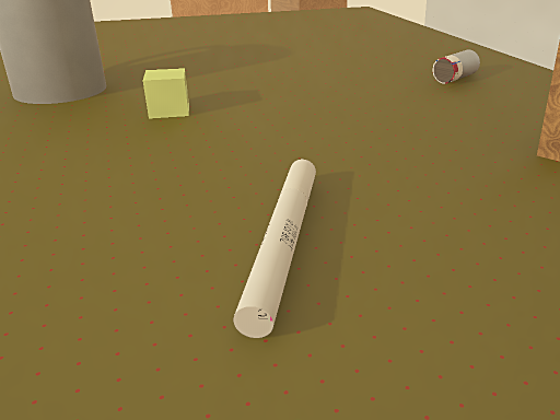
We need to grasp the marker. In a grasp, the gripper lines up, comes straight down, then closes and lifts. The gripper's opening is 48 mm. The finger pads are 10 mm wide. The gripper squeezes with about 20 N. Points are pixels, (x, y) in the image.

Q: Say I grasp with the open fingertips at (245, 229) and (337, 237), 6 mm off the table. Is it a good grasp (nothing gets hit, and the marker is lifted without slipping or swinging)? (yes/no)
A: yes
